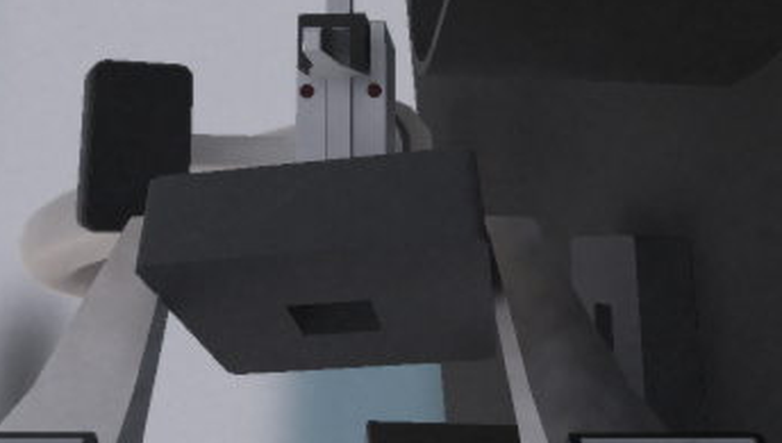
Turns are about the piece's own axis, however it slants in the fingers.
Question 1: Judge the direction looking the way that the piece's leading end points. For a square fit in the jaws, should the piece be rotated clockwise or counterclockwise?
Clockwise
